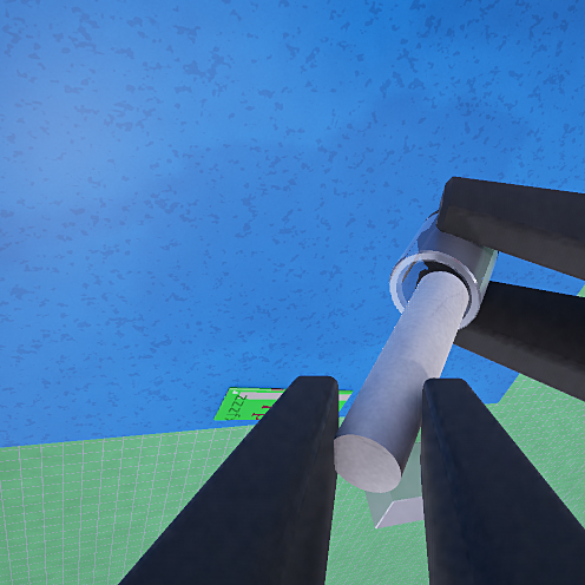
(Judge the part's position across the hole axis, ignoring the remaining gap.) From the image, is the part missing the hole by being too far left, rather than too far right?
No

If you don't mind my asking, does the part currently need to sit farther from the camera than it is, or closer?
farther

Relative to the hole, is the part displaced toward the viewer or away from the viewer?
Toward the viewer

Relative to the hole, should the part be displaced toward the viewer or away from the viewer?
Away from the viewer
